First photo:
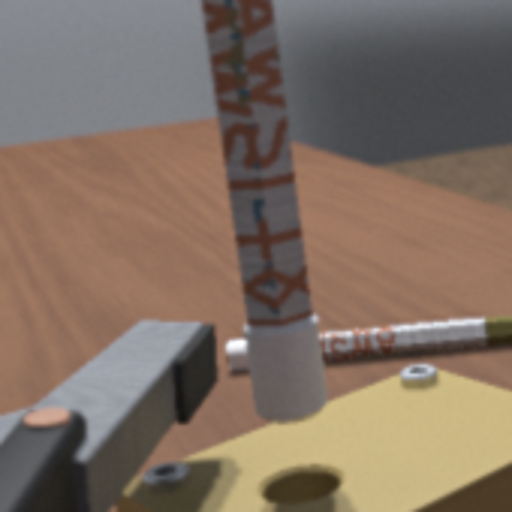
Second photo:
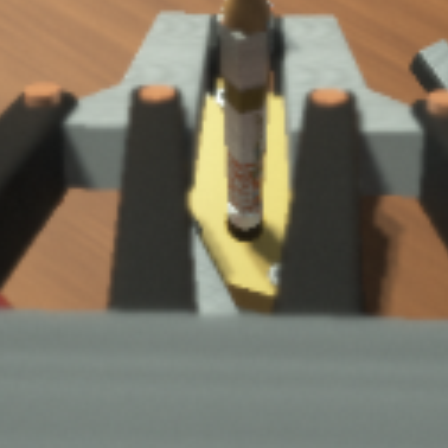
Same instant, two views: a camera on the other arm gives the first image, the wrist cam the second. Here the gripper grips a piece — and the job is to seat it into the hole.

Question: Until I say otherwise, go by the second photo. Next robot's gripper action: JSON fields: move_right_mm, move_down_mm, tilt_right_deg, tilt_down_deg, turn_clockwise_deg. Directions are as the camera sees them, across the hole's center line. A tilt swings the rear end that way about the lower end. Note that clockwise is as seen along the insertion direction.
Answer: {"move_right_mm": 0.0, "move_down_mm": 0.2, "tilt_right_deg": 0, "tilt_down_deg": 0, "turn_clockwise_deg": 0}
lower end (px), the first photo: [292, 412]
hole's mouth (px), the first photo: [301, 483]
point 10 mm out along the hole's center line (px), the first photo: [291, 414]
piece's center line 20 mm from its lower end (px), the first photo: [272, 266]
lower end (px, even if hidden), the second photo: [245, 212]
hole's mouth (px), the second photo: [245, 222]
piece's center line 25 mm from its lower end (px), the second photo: [245, 184]
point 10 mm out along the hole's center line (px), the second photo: [245, 212]
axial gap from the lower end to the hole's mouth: 10.1 mm
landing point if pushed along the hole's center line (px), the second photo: [245, 222]
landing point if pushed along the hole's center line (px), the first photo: [302, 483]
